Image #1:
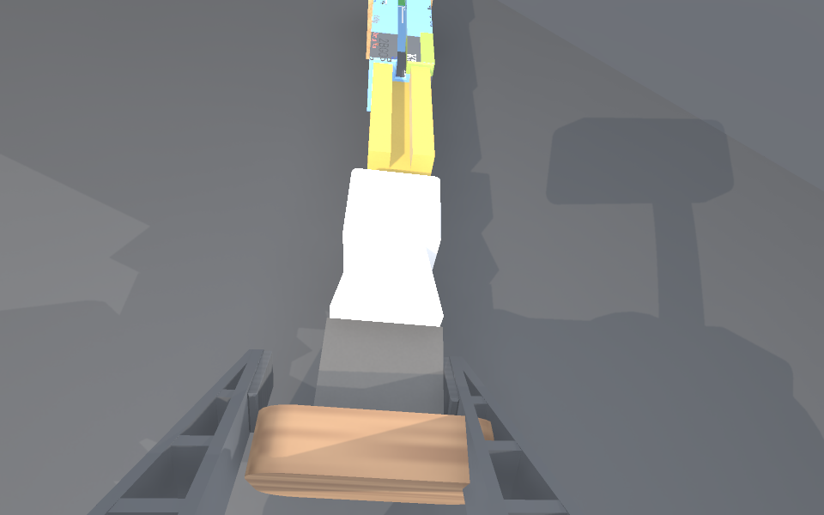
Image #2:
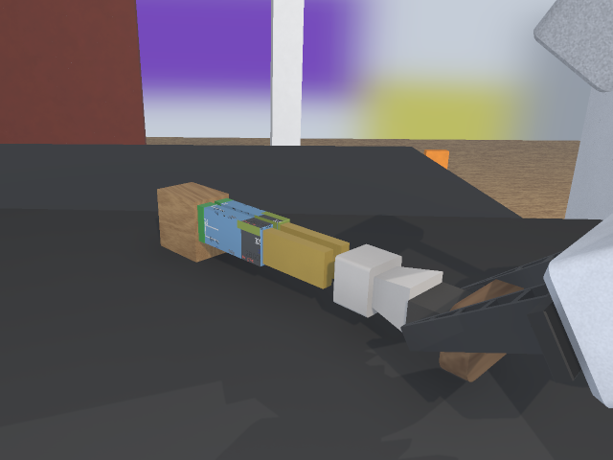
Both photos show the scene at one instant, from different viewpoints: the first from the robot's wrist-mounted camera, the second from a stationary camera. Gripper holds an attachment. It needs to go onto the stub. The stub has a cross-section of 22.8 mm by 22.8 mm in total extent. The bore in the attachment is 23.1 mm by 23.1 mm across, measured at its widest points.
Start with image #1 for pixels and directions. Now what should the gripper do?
Tilt the attachment's rear end 2° right, pivoting on its leading end. Shift the attachment 1.8 mm right. Then slide it straight on.
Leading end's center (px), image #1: (393, 201)
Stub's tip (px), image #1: (398, 176)
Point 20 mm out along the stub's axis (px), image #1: (398, 220)
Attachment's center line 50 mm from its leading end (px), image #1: (383, 334)
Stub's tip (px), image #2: (336, 265)
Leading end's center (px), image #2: (350, 272)
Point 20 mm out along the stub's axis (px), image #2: (363, 275)
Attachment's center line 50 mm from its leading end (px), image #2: (425, 302)
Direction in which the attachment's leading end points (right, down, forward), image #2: [-0.71, -0.26, 0.66]
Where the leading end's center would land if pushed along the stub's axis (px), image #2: (334, 266)
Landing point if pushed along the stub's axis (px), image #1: (393, 176)
